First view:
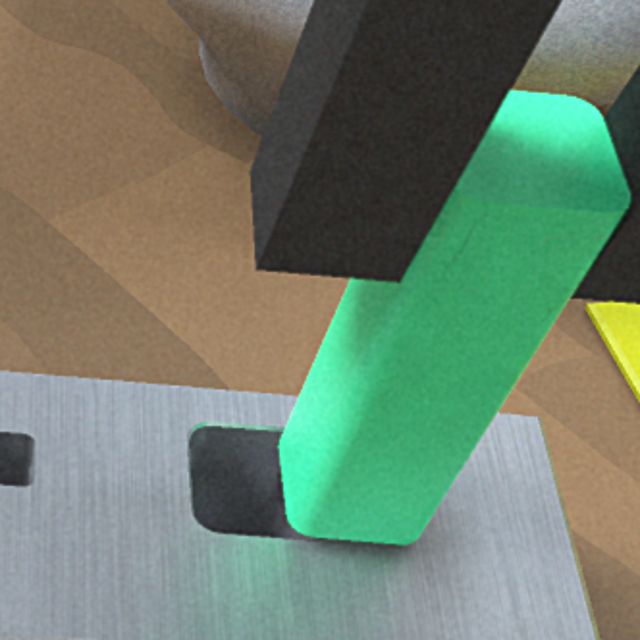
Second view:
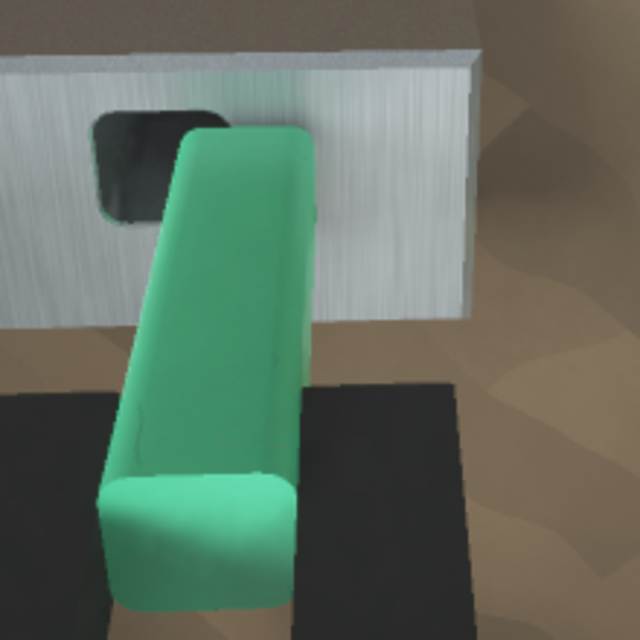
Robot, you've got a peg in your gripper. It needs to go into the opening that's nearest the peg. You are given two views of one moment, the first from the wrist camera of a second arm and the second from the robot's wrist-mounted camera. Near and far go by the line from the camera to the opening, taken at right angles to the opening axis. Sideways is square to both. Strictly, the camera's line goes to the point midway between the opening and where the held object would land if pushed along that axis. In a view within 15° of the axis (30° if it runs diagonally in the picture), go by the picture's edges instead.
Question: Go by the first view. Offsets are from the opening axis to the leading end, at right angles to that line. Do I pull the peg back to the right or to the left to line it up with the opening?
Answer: left

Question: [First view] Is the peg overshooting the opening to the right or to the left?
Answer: right

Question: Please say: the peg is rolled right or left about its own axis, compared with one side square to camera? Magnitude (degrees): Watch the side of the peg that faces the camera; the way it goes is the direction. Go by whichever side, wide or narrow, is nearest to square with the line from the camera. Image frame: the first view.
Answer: 28 deg right
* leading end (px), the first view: (348, 486)
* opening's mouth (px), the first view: (259, 479)
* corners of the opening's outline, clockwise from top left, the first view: (188, 421), (319, 432), (333, 540), (195, 529)
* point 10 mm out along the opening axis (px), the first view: (285, 416)
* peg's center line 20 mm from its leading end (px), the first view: (419, 351)
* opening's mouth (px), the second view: (164, 170)
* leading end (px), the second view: (249, 182)
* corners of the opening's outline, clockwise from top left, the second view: (89, 114), (228, 112), (235, 223), (103, 225)
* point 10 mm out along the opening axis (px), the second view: (149, 232)
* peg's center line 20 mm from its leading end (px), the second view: (231, 319)
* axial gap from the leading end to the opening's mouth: 1 mm
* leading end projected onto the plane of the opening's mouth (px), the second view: (250, 175)
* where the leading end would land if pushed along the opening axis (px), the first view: (345, 493)
